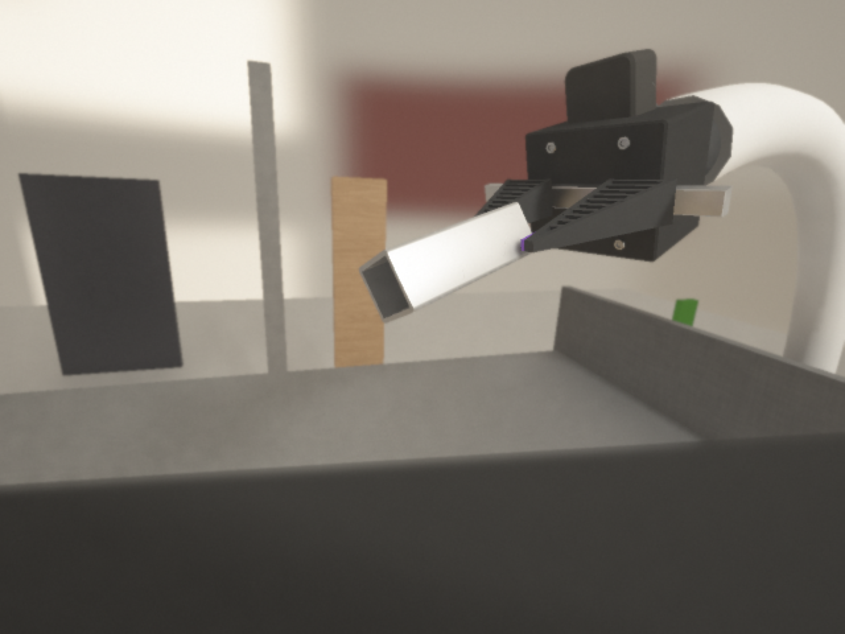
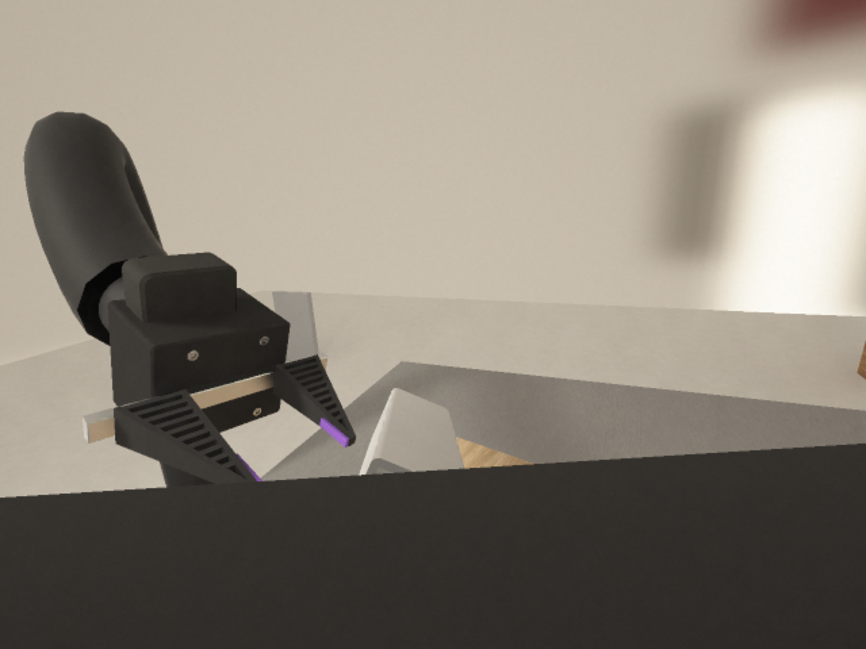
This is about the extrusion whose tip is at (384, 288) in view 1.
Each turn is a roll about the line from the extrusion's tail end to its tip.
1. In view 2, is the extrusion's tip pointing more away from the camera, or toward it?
Away

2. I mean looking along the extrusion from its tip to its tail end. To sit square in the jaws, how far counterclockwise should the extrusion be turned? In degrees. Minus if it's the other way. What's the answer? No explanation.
-27

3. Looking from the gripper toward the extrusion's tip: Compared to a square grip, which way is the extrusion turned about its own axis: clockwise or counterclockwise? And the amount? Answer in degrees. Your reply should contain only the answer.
Clockwise, 27°
